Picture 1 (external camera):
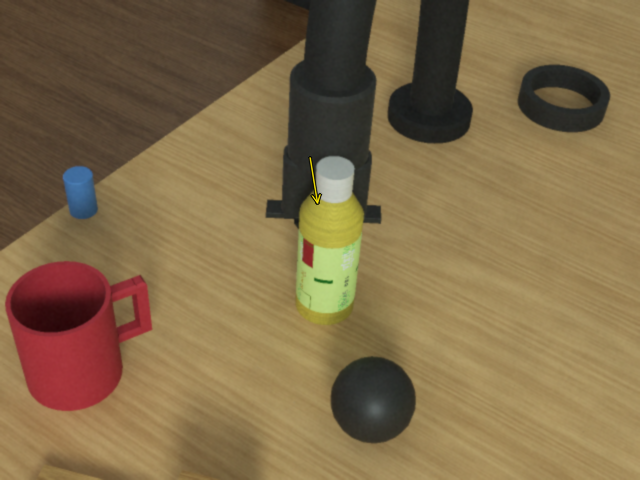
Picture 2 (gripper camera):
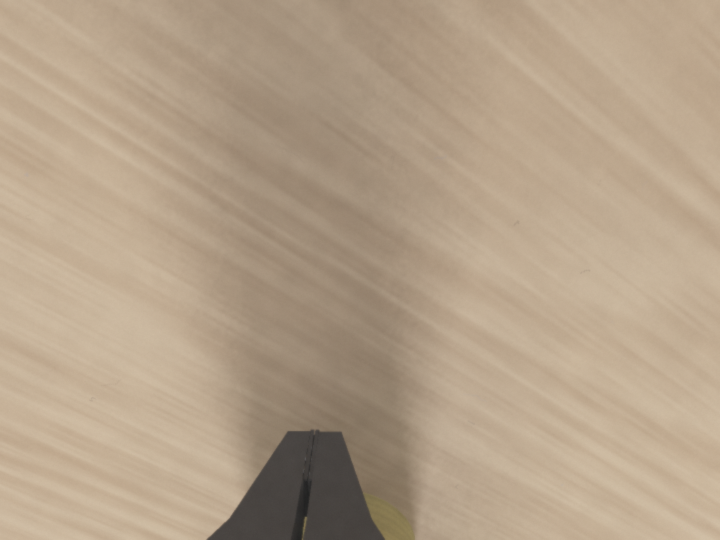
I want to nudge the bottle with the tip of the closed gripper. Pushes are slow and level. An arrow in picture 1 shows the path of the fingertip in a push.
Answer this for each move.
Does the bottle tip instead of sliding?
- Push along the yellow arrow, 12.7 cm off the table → Yes
